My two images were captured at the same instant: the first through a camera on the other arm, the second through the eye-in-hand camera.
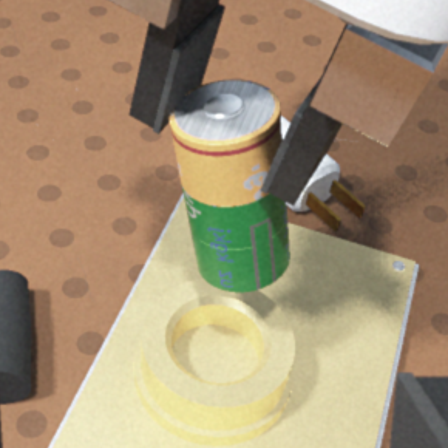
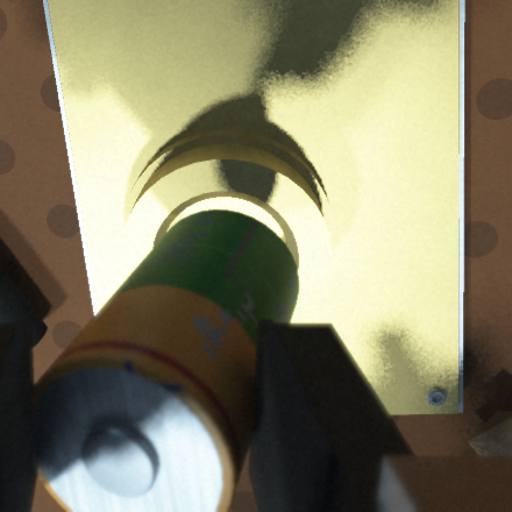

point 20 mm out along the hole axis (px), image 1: (225, 298)
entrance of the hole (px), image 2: (224, 260)
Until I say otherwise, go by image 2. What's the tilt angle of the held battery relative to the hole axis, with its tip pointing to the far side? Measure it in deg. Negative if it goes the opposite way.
-1
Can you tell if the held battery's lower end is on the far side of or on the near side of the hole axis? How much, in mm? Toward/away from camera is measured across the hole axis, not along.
near side, 9 mm
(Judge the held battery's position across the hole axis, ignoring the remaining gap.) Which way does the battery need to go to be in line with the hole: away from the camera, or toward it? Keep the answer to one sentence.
It needs to go away from the camera.
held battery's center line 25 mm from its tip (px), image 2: (184, 348)
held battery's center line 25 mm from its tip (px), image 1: (234, 190)
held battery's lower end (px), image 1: (243, 258)
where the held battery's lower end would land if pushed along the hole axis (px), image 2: (227, 222)
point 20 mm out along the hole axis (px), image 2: (222, 301)
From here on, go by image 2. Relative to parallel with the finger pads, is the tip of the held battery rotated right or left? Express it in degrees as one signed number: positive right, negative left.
22
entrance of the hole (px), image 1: (218, 338)
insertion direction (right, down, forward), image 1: [-0.05, 0.66, 0.75]
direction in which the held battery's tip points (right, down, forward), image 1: [0.16, 0.71, 0.69]
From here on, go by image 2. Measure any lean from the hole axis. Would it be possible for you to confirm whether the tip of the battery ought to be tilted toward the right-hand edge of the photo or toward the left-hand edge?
It ought to be tilted toward the left-hand edge.
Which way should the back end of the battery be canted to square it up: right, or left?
It should be canted right.
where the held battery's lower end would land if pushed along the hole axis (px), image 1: (231, 318)
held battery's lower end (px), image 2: (224, 277)
